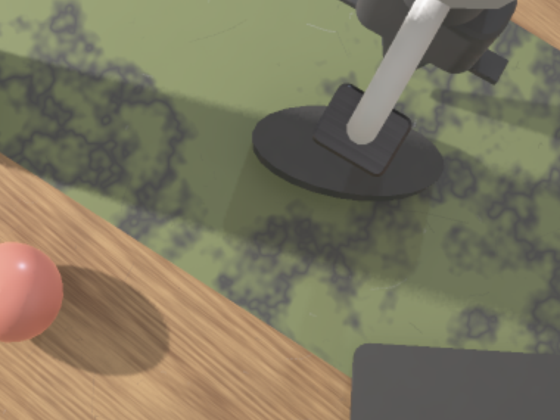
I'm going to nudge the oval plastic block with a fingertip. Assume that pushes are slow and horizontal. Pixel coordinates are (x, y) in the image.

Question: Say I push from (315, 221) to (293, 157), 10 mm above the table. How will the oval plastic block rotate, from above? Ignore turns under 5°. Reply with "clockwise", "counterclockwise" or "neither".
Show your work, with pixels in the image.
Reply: In the image, it goes mostly up.
The center of mass is at (345, 154).
The push's line passes left of the center of mass.
Pushing up, left of the center of mass, turns it clockwise.
Answer: clockwise
